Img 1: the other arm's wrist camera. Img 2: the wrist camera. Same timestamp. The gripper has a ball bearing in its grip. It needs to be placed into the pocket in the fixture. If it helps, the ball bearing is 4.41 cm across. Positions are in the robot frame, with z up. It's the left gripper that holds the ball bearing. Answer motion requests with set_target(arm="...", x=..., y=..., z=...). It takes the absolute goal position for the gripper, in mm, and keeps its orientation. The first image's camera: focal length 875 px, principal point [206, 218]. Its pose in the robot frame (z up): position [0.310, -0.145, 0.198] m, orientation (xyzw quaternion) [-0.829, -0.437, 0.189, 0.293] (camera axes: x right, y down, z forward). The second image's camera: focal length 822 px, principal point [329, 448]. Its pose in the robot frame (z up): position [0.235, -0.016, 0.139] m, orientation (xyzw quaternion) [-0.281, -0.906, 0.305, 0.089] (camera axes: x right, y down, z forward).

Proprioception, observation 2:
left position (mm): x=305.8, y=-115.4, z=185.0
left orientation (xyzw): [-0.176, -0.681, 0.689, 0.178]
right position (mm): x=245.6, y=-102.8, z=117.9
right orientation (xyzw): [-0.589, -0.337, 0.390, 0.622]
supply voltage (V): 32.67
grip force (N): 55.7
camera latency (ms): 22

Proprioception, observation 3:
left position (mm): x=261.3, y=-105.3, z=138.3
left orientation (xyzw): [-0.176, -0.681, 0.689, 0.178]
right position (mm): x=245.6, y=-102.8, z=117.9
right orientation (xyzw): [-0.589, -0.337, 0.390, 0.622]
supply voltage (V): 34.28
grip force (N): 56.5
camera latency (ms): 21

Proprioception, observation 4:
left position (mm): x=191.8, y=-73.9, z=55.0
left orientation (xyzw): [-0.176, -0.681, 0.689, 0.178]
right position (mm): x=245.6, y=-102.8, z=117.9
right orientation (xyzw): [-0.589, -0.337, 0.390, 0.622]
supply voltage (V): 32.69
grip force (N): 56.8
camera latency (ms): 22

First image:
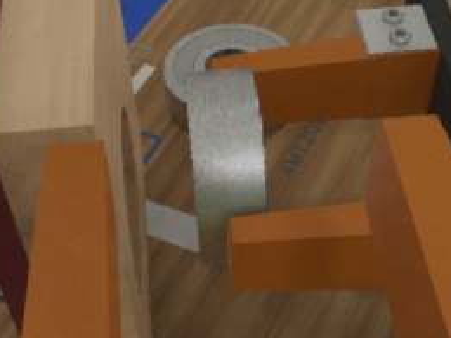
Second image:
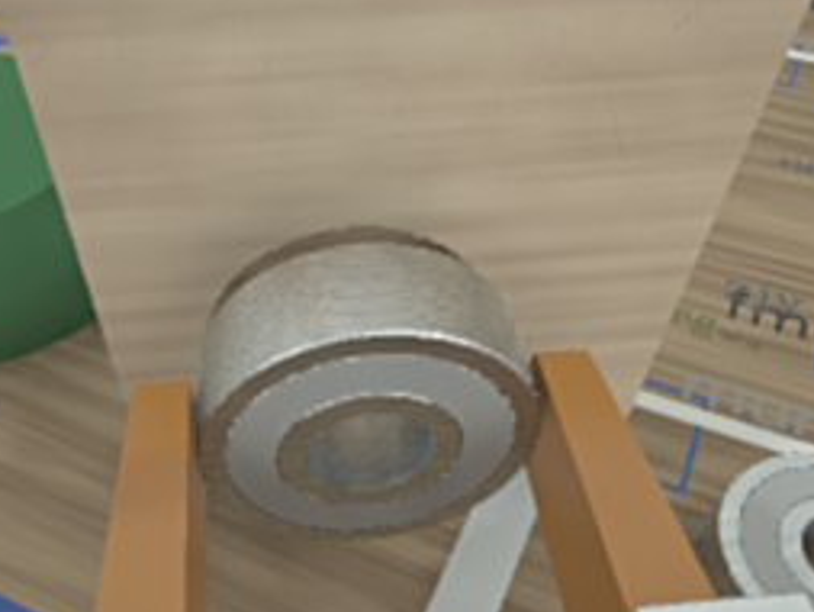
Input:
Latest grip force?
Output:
56.8 N
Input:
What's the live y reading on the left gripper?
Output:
-73.9
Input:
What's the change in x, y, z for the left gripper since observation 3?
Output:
x=-69.5, y=31.4, z=-83.3
